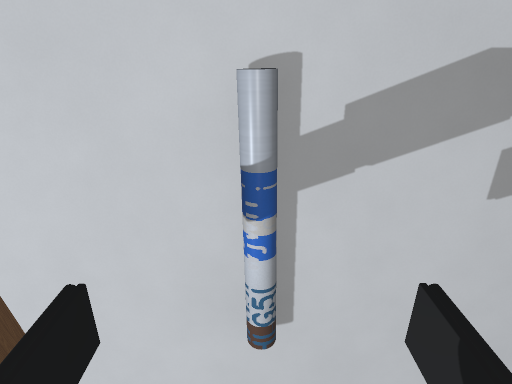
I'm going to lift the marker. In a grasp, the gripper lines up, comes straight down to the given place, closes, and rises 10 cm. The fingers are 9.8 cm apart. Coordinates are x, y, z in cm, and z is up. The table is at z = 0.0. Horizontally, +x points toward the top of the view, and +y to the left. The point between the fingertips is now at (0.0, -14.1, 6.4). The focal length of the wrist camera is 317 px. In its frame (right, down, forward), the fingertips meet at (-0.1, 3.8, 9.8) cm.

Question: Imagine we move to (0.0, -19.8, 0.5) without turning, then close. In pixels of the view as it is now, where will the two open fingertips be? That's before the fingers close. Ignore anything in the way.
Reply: (269, 221) and (471, 221)

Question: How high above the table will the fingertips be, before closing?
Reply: 0.5 cm

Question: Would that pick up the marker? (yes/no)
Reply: no

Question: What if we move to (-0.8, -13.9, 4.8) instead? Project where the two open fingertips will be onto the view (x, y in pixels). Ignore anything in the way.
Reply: (112, 297) and (381, 297)
